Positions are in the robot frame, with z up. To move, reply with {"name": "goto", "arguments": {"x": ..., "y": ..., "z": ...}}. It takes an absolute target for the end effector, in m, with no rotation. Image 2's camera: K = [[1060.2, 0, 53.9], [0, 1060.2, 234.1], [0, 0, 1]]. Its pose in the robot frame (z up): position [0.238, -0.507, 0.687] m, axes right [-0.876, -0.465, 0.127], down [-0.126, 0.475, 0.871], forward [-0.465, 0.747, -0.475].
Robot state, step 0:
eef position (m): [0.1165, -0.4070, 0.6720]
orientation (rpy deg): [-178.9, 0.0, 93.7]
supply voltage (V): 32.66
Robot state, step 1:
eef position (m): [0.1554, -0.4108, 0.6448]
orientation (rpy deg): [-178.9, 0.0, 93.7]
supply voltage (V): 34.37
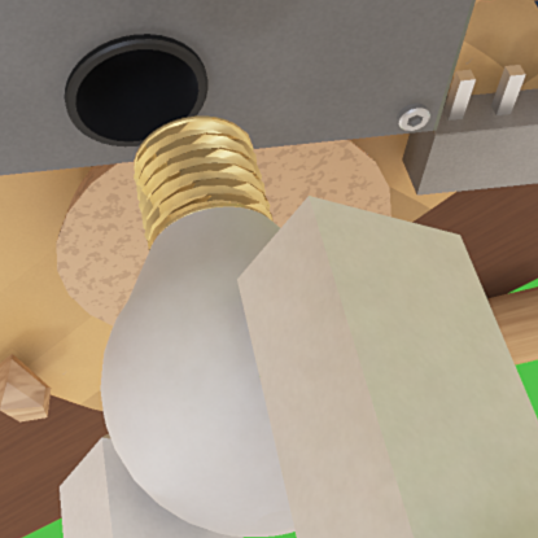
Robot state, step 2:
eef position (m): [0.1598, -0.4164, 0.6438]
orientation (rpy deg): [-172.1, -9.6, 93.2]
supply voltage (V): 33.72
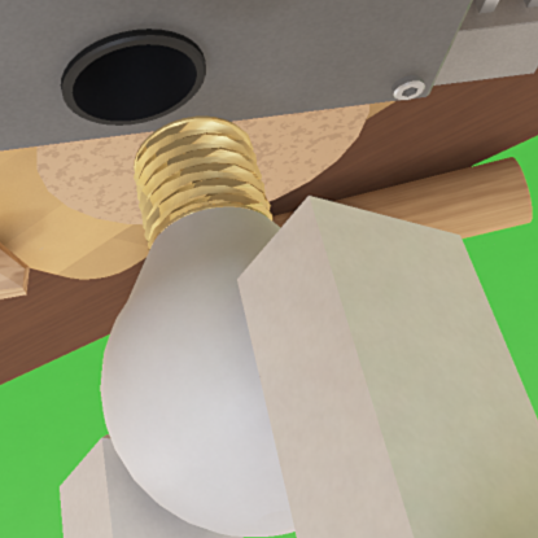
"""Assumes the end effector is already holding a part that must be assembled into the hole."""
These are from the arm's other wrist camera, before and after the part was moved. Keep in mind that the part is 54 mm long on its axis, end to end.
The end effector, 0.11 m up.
{"name": "goto", "arguments": {"x": 0.1598, "y": -0.4164, "z": 0.7538}}

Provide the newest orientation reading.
[-172.1, -9.6, 93.2]
